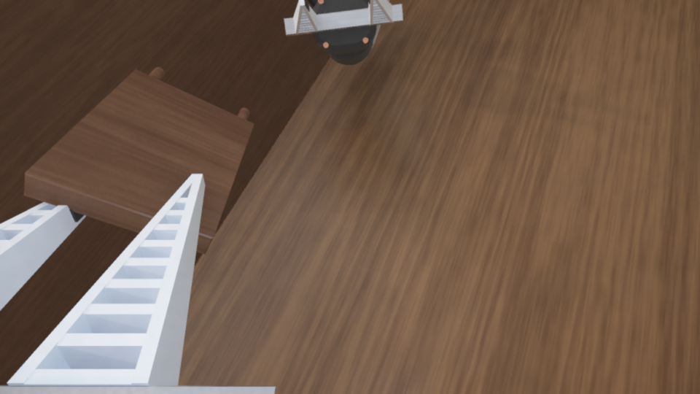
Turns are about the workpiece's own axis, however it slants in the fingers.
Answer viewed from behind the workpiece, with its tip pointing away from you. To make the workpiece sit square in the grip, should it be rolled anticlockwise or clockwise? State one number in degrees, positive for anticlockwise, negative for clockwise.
29.9
